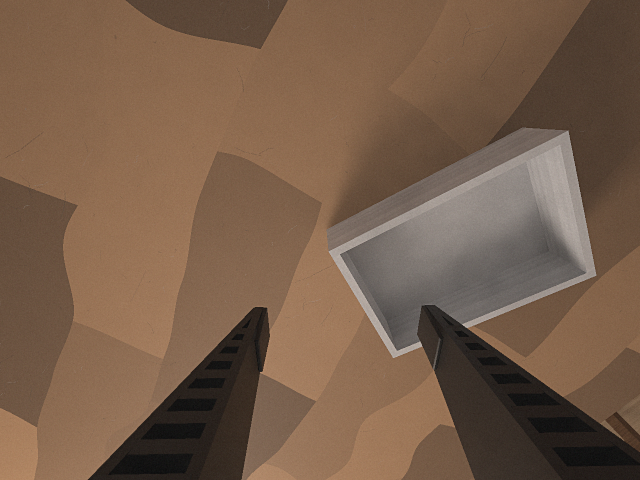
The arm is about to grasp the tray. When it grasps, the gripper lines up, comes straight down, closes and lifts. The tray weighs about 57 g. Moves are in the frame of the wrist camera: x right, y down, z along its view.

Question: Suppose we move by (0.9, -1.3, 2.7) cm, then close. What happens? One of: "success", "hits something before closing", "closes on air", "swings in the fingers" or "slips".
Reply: closes on air

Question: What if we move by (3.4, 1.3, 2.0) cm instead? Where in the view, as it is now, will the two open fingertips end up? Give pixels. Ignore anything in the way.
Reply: (351, 337) and (477, 335)

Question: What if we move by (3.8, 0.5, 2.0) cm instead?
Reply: (360, 320) and (486, 319)

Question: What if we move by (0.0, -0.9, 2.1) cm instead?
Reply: (276, 288) and (403, 287)

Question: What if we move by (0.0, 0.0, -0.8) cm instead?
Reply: (264, 328) and (426, 326)

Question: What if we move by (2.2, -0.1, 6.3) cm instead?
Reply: (324, 290) and (419, 289)

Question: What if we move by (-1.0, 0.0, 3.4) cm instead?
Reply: (261, 302) and (376, 301)

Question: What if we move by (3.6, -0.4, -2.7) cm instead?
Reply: (377, 336) and (575, 333)
